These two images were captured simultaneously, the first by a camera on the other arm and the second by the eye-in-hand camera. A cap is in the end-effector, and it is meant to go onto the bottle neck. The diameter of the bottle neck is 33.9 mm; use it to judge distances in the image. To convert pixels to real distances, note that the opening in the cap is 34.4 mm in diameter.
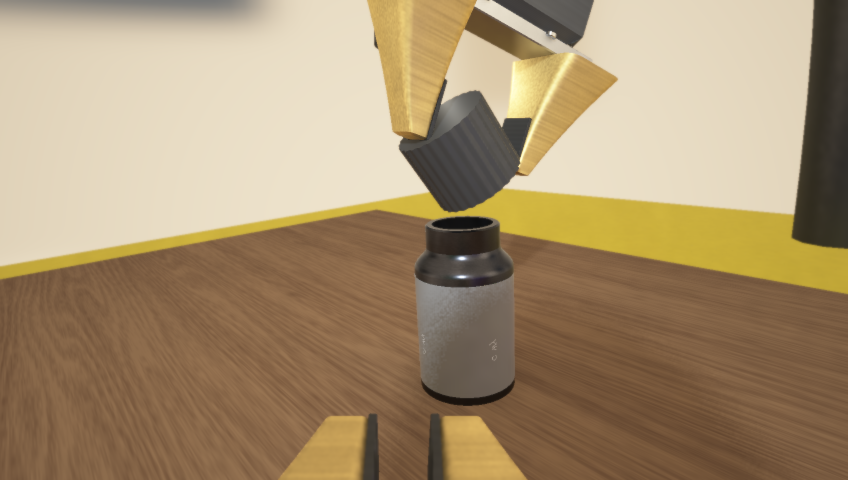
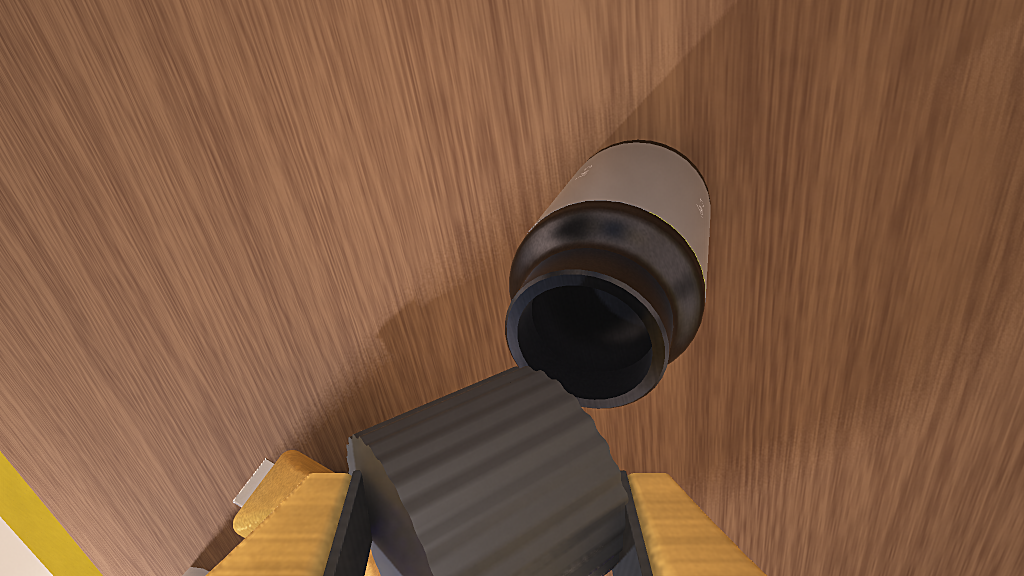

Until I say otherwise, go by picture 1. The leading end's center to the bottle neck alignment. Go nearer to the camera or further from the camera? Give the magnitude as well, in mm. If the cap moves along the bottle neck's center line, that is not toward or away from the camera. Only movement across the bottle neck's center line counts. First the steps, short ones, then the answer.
Picture 1: leading end at [478, 181], bottle neck at [462, 222]
Picture 2: leading end at [552, 465], bottle neck at [581, 345]
Let g be the gap along the axis, d the offset away from picture 1's camera, and s the offset to the right in picture 1
s ≈ 7.8 mm
In picture 1 it looks 17.0 mm out along the axis: 0.98 g + 0.21 d = 17.0
In picture 2 it looks 22.4 mm out along the axis: 0.61 g - 0.73 d + 0.3 s = 22.4
Solving: g = 19.7 mm, d = -11.0 mm
So: 11.0 mm further

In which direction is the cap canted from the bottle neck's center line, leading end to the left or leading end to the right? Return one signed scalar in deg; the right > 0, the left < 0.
+29

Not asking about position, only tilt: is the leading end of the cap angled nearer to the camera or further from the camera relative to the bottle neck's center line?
further
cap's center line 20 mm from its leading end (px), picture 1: [453, 143]
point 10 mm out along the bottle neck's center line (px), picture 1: [461, 200]
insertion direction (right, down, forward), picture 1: [0.05, 0.97, 0.24]
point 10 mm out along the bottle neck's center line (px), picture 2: [569, 376]
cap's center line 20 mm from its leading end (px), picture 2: [458, 518]
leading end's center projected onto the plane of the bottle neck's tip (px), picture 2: [577, 396]
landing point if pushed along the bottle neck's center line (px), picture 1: [480, 227]

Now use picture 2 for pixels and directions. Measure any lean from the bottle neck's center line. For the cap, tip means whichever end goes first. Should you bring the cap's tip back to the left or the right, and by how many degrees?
The left, 34°
